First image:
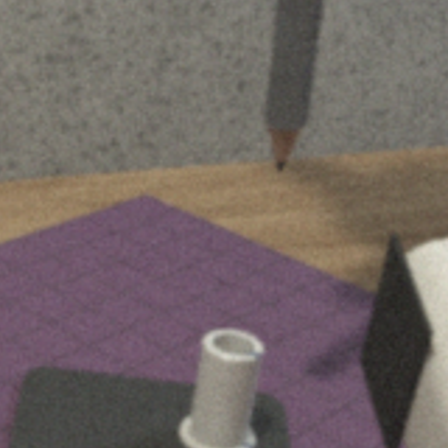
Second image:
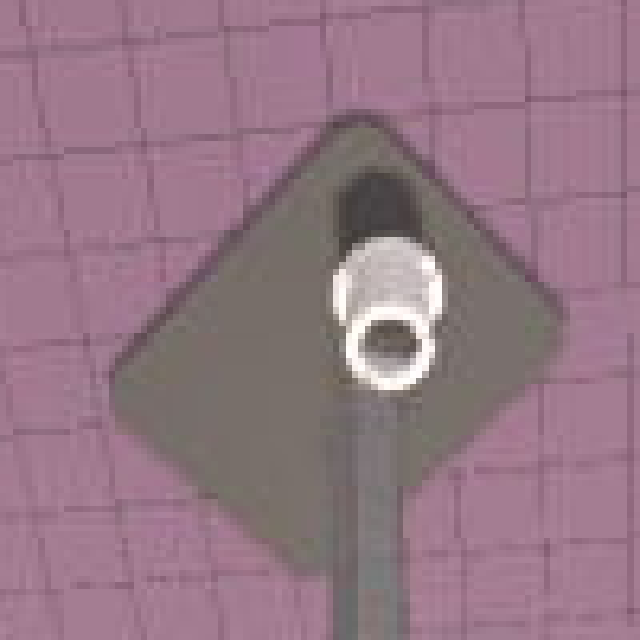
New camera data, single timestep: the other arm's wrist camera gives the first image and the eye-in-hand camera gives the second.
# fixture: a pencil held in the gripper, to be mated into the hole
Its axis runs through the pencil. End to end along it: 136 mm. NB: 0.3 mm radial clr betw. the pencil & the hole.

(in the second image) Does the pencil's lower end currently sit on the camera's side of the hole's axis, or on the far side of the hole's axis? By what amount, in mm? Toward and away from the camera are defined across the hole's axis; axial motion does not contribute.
10 mm to the camera's side
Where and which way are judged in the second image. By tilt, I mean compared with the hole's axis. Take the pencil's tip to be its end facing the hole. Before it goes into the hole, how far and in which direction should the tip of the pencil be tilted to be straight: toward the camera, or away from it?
6° away from the camera
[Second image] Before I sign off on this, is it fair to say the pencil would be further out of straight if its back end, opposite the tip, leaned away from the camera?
Yes
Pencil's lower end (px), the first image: (279, 170)
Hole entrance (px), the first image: (233, 344)
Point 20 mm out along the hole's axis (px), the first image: (247, 264)
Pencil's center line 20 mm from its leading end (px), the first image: (290, 83)
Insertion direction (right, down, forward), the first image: [-0.06, 0.89, 0.45]
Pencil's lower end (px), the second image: (365, 375)
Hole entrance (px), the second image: (389, 347)
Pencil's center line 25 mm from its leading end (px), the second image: (366, 470)
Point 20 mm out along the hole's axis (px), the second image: (391, 397)
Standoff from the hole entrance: 38 mm
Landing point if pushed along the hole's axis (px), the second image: (365, 279)
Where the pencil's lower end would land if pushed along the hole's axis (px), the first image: (251, 325)
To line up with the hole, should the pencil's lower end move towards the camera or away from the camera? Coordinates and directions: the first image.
Towards
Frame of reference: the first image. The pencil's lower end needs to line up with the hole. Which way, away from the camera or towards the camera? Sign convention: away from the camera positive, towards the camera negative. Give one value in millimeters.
-10
